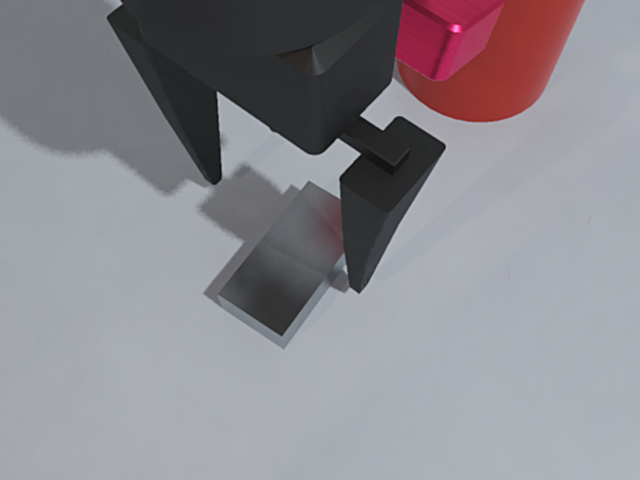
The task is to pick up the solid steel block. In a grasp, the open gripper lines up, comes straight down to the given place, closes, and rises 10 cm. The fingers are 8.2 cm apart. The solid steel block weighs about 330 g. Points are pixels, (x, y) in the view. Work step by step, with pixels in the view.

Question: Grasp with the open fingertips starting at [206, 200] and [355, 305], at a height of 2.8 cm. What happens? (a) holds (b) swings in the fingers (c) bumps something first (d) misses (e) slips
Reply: Way in: clear.
Between the pads: nothing. They close 1.0 cm short of it.
Answer: d
